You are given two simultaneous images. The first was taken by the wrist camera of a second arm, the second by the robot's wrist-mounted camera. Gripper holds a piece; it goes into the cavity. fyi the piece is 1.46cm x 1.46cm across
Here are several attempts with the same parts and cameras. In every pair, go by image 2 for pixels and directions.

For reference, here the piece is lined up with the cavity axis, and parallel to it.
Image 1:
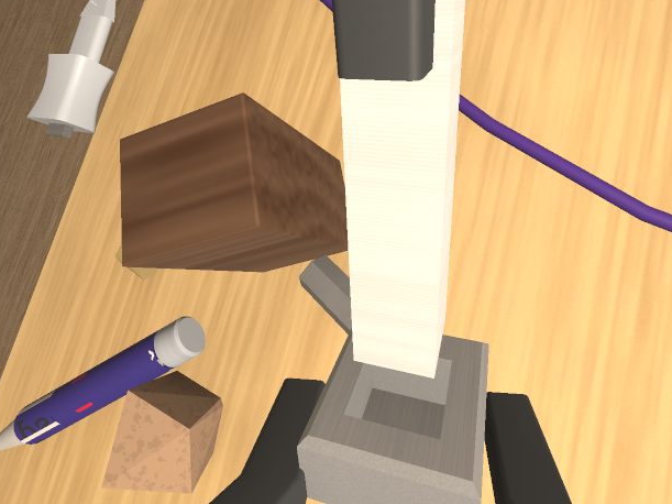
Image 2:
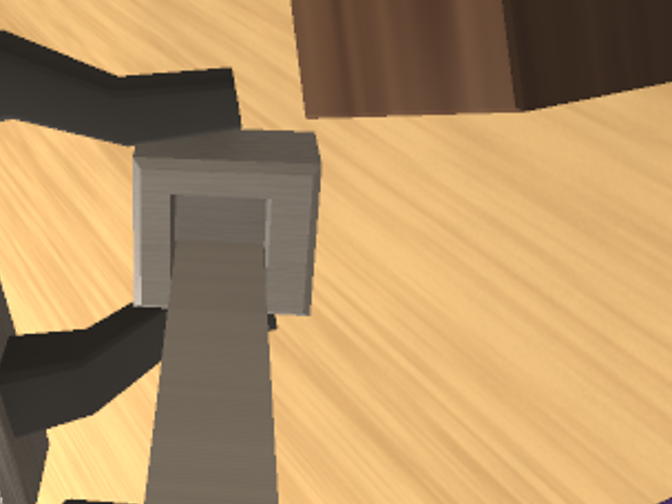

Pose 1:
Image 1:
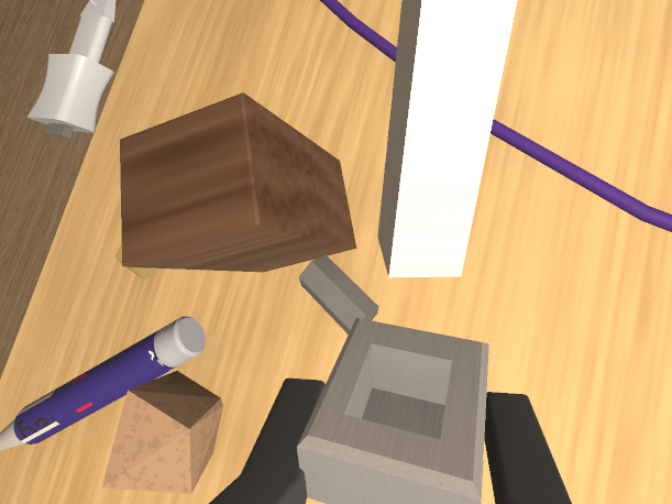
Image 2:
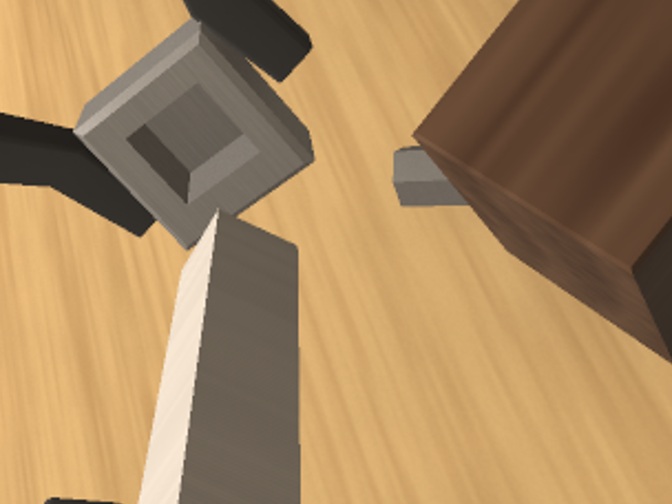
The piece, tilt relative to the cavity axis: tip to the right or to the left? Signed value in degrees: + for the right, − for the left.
3

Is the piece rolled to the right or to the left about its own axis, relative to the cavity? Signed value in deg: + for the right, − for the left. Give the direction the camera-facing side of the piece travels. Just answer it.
-24

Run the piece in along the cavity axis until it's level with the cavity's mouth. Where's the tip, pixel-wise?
(237, 195)

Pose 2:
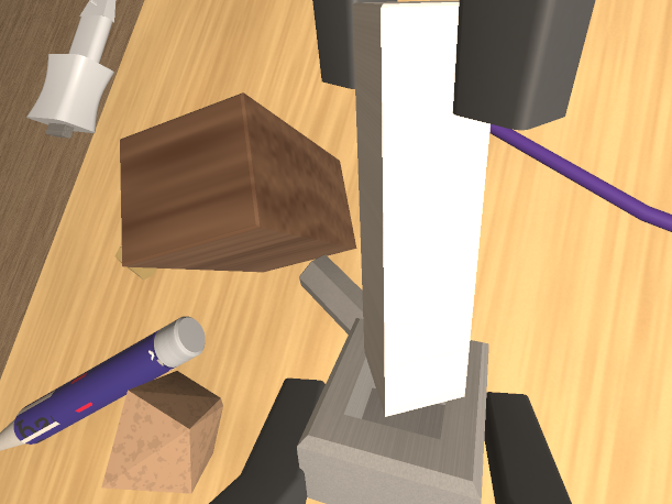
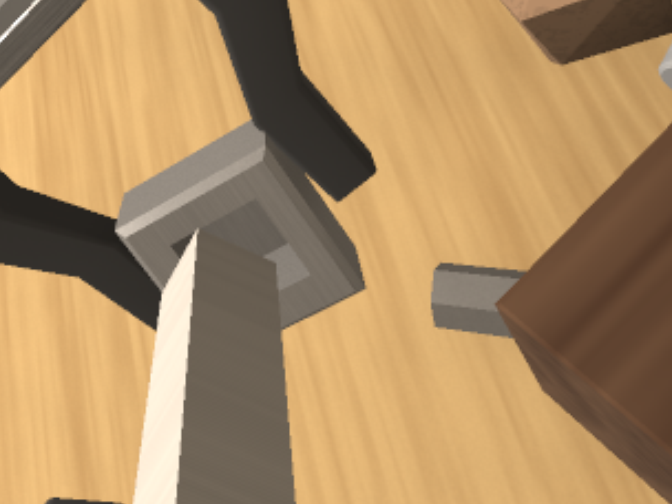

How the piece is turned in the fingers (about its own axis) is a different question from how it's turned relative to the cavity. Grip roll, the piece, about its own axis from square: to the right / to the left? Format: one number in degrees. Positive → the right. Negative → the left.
24

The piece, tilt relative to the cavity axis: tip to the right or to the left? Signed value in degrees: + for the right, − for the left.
0

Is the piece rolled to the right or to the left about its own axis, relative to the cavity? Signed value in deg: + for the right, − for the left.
-31

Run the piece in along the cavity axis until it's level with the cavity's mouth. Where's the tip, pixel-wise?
(218, 253)

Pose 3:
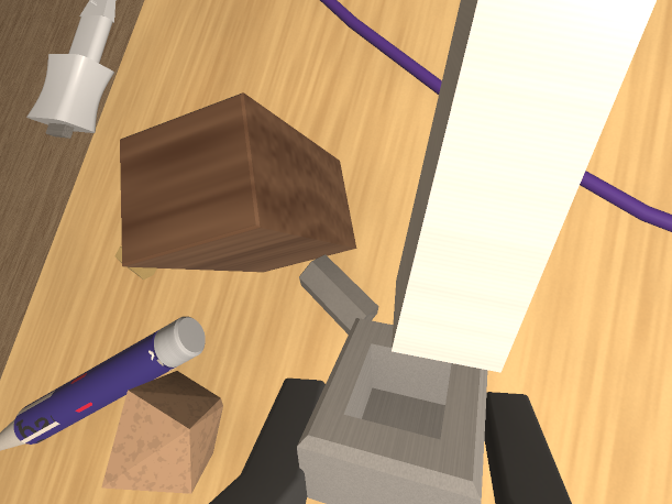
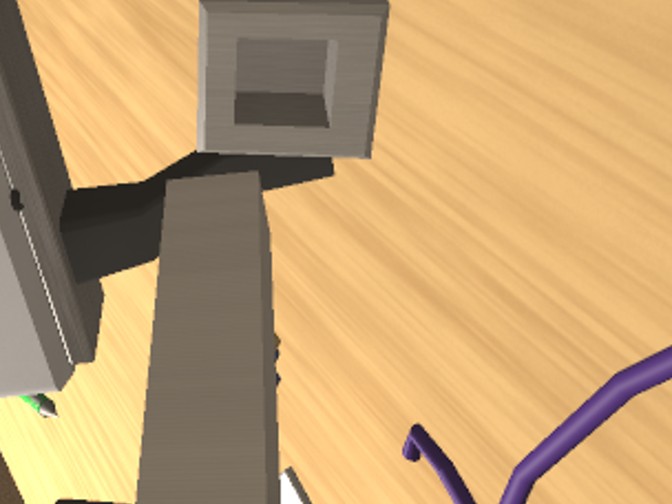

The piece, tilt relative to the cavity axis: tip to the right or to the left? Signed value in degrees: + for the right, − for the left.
0

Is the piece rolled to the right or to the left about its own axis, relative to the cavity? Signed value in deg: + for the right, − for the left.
-11

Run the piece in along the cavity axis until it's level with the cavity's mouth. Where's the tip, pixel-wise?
(222, 120)

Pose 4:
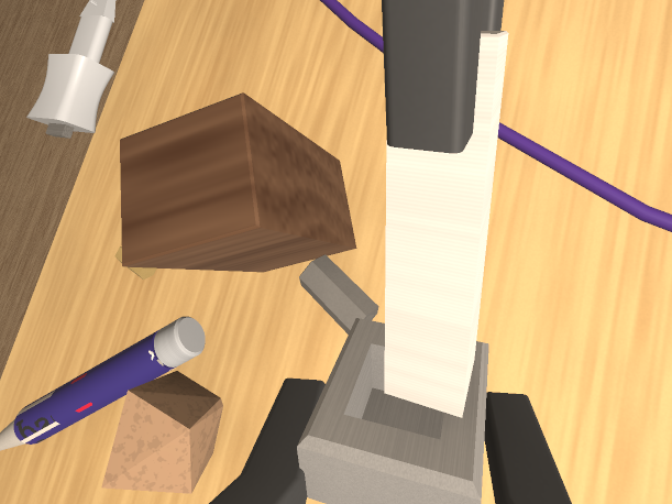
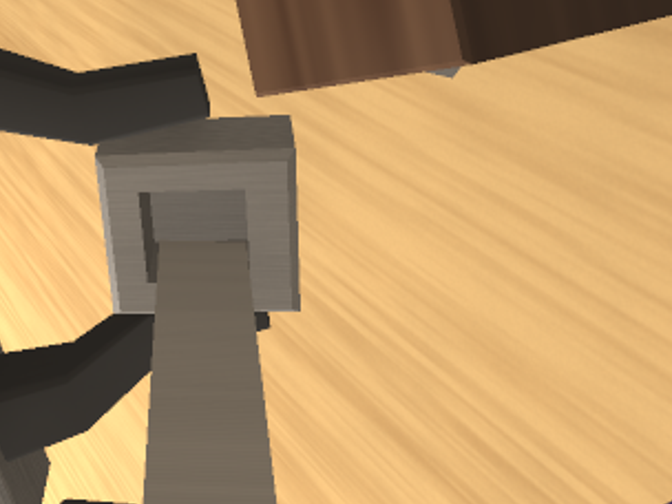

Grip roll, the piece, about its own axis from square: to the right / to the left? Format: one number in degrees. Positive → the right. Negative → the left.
0

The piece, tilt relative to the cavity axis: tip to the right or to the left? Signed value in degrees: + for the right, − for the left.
-3

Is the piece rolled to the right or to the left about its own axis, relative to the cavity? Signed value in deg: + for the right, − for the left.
5

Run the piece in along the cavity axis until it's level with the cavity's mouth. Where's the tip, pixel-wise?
(202, 266)

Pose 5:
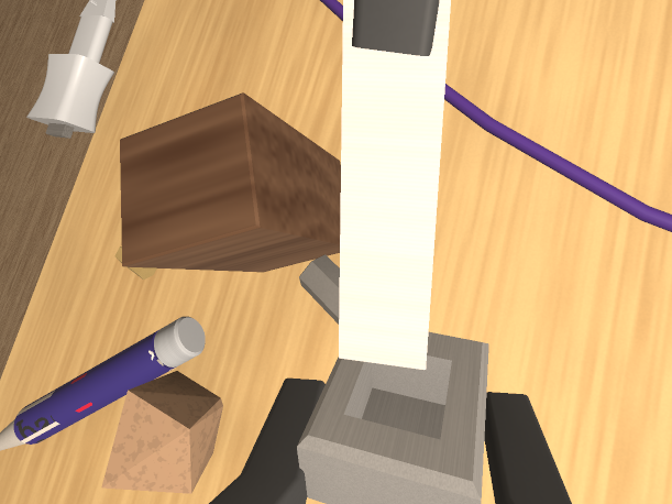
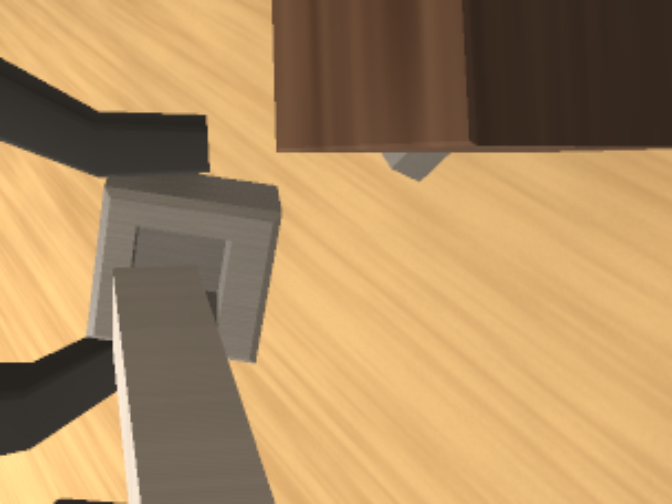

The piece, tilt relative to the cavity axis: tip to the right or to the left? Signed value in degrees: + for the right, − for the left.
-10

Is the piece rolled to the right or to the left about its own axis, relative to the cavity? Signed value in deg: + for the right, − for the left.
-7

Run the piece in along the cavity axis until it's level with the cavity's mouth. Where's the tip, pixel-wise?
(159, 264)
